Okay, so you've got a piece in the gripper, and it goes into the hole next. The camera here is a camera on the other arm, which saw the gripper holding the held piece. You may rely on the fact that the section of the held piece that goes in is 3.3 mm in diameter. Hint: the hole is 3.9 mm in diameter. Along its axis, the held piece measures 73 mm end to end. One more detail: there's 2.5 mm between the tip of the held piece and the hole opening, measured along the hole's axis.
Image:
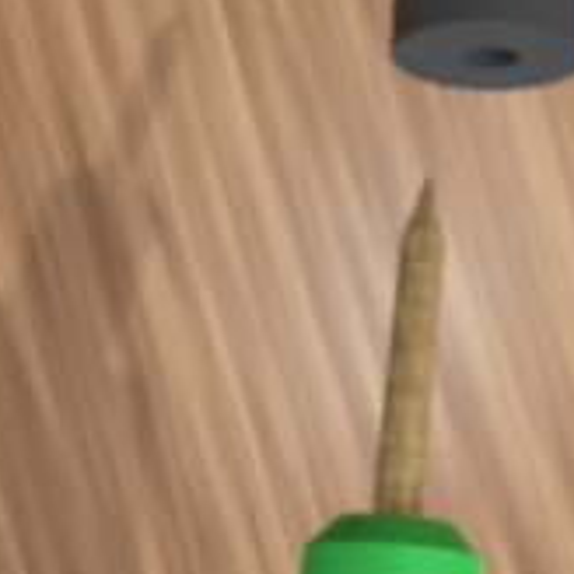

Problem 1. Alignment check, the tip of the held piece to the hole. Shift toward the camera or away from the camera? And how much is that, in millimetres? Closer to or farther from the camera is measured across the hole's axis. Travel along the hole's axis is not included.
Toward, 19.2 mm
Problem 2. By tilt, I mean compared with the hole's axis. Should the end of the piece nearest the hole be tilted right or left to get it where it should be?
left
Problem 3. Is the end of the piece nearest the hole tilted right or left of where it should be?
right
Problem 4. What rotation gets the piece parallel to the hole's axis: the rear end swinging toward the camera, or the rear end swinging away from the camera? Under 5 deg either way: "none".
none
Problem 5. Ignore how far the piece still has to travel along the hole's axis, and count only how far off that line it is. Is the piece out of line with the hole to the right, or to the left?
left
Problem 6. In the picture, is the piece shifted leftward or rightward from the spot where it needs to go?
It's shifted leftward.
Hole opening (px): (490, 57)
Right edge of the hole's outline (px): (519, 58)
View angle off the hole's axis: 70 deg
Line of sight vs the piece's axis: 72 deg
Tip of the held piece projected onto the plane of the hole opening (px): (430, 144)
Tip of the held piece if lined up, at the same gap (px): (489, 95)
